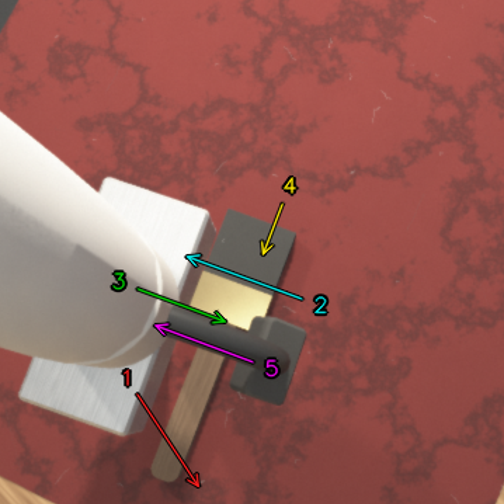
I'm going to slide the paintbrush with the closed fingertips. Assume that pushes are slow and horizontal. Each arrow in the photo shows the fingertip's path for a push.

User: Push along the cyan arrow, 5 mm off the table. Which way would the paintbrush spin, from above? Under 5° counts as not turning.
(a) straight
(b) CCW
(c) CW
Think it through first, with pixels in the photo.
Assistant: The push goes from [301, 298] to [187, 256].
In the photo, it goes mostly left.
The center of mass is at [224, 320].
The push's line passes above the center of mass.
Pushing left, above the center of mass, turns it counterclockwise.
Answer: b
